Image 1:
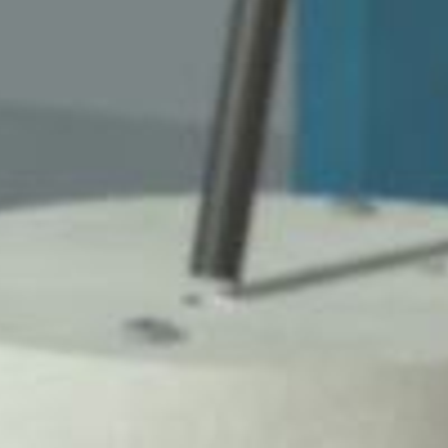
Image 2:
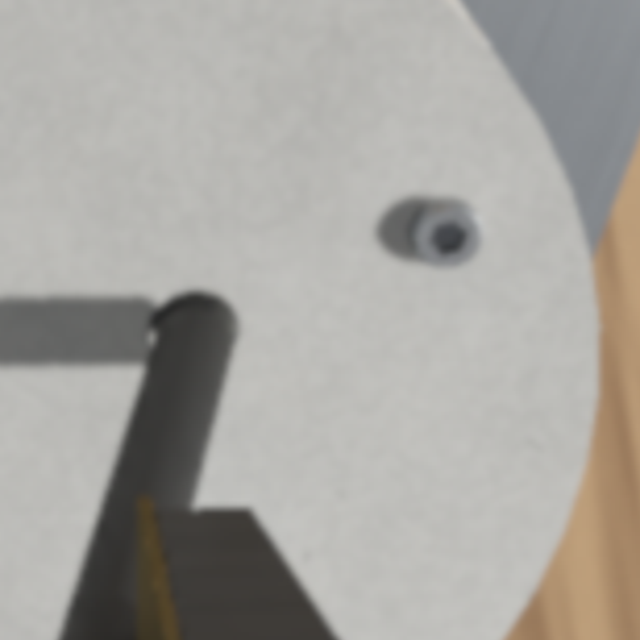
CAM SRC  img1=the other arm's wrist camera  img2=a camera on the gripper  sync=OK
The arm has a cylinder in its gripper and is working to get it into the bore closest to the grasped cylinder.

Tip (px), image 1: (214, 280)
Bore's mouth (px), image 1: (213, 299)
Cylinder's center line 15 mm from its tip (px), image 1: (242, 112)
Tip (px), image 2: (194, 344)
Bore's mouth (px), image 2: (192, 330)
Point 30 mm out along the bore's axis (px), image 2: (267, 607)
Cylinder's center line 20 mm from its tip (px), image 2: (142, 521)
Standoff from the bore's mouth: 1.7 mm
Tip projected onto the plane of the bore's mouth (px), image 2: (190, 331)
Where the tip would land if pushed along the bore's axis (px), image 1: (214, 299)
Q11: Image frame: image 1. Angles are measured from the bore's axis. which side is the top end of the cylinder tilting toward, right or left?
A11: right
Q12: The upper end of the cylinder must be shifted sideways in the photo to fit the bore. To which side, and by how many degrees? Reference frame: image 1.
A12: Left, 9°
